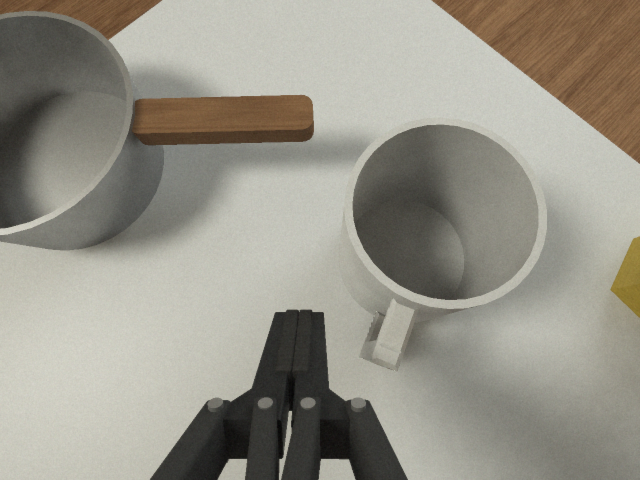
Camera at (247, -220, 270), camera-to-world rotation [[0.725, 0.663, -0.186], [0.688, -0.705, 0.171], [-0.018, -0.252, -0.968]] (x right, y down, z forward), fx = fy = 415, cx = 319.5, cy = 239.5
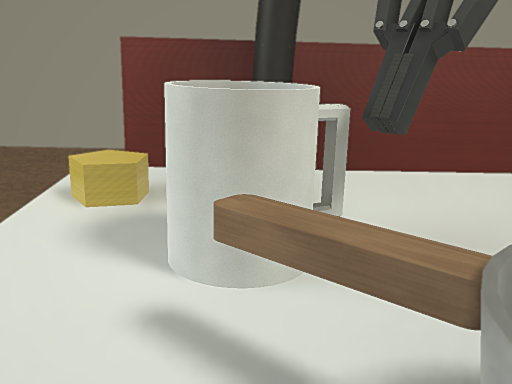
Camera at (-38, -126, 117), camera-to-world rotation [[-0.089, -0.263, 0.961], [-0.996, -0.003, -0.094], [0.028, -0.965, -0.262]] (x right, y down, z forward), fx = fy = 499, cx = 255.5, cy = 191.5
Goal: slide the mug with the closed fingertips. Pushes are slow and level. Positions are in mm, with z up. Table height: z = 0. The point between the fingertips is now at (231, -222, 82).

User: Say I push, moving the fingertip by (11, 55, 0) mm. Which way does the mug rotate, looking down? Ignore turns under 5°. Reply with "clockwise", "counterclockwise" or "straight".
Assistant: straight

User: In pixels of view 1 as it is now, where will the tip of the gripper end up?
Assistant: (400, 256)

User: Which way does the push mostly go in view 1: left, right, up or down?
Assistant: right
